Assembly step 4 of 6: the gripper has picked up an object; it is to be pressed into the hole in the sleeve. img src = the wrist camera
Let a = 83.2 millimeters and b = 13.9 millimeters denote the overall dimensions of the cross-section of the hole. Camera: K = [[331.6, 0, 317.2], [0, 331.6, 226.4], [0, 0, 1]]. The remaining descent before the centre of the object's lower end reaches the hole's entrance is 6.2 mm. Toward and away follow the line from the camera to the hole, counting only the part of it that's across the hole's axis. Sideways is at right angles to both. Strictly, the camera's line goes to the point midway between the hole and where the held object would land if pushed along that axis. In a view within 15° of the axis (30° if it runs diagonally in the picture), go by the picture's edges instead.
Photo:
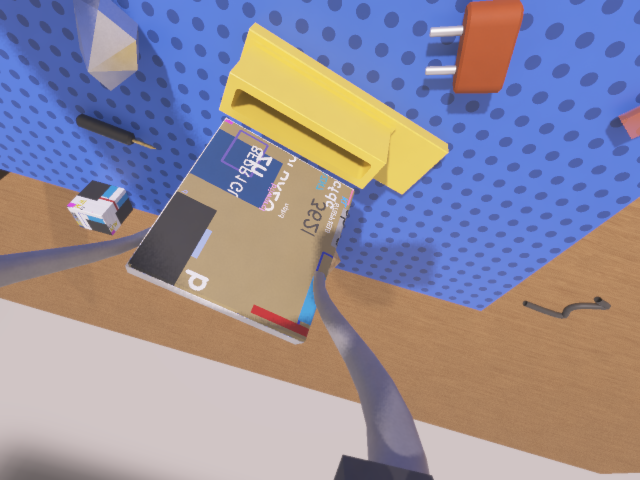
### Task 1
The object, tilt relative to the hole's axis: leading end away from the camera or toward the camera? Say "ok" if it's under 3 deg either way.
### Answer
Toward

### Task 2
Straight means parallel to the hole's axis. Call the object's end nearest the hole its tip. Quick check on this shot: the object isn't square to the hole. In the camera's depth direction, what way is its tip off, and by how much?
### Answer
Toward the camera, 10.0°

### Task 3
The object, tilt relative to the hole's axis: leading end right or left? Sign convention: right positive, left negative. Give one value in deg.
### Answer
2.0

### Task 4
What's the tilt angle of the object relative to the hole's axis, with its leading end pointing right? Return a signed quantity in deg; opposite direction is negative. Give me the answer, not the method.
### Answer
2.0

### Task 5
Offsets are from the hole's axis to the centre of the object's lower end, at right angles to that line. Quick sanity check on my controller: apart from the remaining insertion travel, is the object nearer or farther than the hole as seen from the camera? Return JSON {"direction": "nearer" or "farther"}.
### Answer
{"direction": "farther"}

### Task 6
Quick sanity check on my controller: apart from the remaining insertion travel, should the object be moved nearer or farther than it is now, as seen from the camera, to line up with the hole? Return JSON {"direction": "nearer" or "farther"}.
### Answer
{"direction": "nearer"}

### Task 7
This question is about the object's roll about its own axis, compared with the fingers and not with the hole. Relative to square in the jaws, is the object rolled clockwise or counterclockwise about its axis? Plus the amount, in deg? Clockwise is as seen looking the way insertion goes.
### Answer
Clockwise, 13.5 deg
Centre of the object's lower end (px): (290, 160)
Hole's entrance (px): (303, 137)
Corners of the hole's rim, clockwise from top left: (236, 86), (372, 165), (359, 180), (230, 107)
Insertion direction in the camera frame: [0.22, -0.74, 0.63]
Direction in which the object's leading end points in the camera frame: [0.31, -0.81, 0.49]
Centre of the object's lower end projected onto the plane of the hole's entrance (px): (293, 154)
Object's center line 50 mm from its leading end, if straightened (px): (262, 225)
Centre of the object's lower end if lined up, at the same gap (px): (300, 143)
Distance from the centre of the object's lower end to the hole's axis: 14.0 mm
